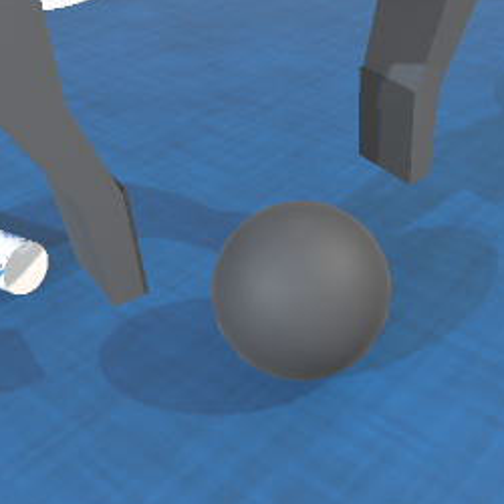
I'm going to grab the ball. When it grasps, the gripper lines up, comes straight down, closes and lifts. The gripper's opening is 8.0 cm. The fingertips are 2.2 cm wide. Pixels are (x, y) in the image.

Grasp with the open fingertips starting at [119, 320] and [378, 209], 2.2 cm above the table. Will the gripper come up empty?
No
